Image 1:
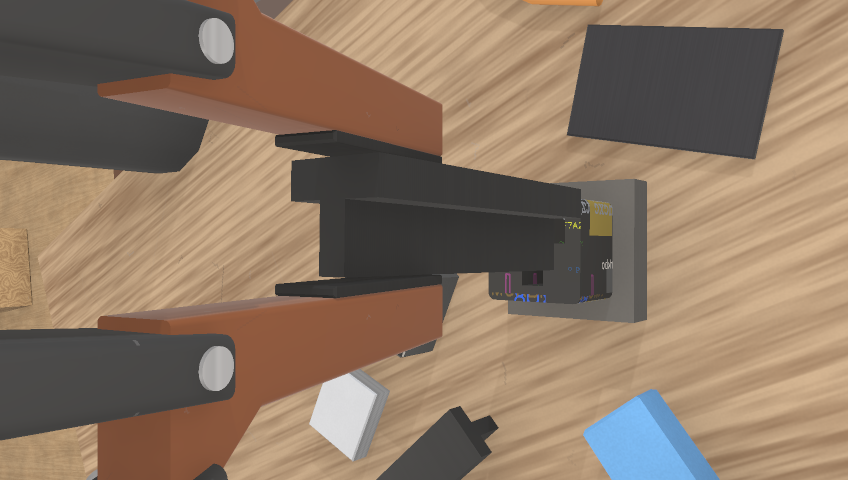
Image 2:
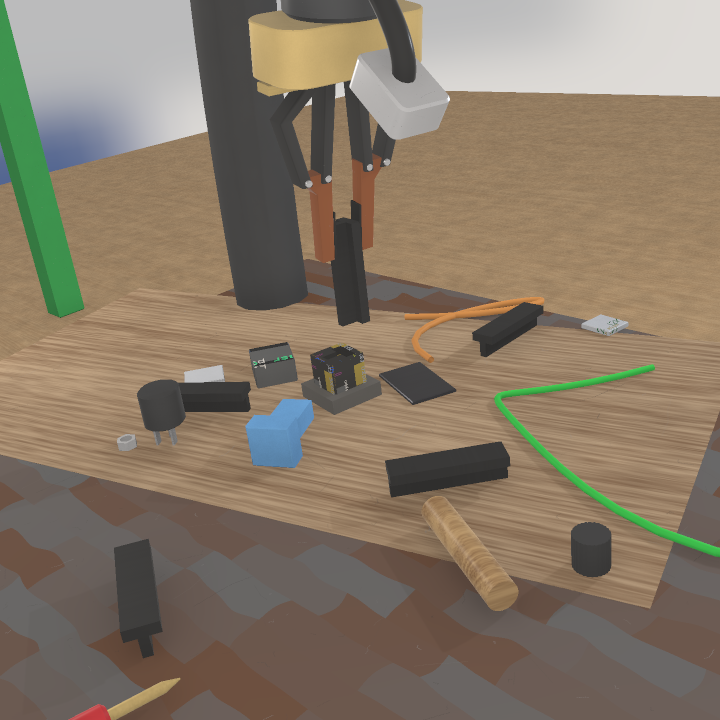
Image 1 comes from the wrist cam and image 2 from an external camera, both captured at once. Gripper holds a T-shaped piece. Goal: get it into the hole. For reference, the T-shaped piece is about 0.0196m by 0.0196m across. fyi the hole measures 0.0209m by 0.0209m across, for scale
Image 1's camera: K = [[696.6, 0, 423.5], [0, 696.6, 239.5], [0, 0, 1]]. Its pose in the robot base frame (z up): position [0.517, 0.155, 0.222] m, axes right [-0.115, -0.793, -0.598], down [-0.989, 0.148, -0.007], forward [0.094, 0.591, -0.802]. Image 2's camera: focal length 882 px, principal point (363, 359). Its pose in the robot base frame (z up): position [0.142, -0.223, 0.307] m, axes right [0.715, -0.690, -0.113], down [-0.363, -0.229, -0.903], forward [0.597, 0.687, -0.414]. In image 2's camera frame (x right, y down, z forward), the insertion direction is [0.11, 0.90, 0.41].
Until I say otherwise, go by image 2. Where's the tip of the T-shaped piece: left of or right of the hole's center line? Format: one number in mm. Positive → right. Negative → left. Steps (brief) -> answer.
Tip at (351, 321), hole at (336, 353)
Gap along the axis ≈ 29.9 mm
Pushed straight in, it lands at (356, 358)
Its miss has a component of 19.2 px right
Scale that way ≈ 1.33 px/mm
Offset = 19.2 / 1.33 = 14.4 mm
Final answer: 14.4
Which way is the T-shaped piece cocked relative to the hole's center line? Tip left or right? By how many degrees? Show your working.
Tip at (351, 321)
50 mm back along its center line: (344, 256)
If it were straight, that would be at (343, 256)
The difference has a component of 0.7 px right
At about 1.41 px/mm, that's 0.7 / 1.41 = 0.5 mm
Its tail end leans asin(0.5 / 50) = 1° that way, so its tip points left
Final answer: Left, 1°
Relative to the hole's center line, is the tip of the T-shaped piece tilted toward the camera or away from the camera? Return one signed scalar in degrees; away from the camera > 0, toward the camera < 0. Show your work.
If it were straight, the T-shaped piece would be seen about 68° from end-on
It's seen about 68° from end-on
Its tail end leans 68 - 68 = 0°
Final answer: 0
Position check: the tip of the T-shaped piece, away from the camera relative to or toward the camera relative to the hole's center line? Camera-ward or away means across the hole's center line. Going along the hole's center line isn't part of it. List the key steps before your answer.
Image 2: tip at (351, 321), hole at (336, 353)
Image 1: tip at (543, 230), hole at (532, 250)
Let g be the gap along the axis, d the offset away from image 2's camera, and s the offset to the right in image 2
s ≈ 14.5 mm
In image 2 it looks 21.8 mm out along the axis: 0.91 g + 0.4 d = 21.8
In image 1 it looks -2.9 mm out along the axis: 0.47 g + 0.75 d - 0.47 s = -2.9
Solving: g = 29.9 mm, d = -13.5 mm
Final answer: Toward
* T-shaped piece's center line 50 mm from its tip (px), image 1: (423, 222)
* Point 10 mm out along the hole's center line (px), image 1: (515, 250)
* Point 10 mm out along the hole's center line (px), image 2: (334, 341)
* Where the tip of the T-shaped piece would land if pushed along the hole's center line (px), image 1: (592, 232)
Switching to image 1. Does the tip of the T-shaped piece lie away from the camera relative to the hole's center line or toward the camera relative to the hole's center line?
Toward
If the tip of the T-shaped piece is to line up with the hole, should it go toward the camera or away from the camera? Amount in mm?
Away, 18.9 mm
